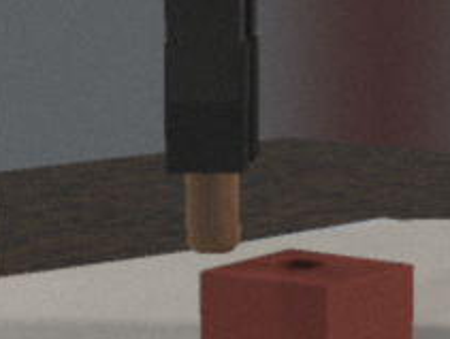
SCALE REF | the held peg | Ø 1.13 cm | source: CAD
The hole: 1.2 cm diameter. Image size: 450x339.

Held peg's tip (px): [213, 250]
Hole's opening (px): [298, 264]
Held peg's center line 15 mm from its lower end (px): [212, 182]
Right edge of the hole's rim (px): [326, 264]
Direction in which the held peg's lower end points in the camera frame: [0.03, 0.97, 0.23]
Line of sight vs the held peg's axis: 80°
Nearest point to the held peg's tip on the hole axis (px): [298, 250]
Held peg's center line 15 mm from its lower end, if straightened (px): [213, 182]
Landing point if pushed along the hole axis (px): [213, 264]
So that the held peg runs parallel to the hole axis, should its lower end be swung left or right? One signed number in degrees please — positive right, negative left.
-1
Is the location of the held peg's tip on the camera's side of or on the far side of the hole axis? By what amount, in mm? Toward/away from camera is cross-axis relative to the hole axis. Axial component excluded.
Hard to tell from this view: somewhere between 1.0 mm to the camera's side and 10.0 mm to the far side. A closer look or another angle would help.
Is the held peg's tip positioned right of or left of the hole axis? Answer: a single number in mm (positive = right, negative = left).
-18.5
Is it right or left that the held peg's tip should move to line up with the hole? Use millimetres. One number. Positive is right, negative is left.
18.5
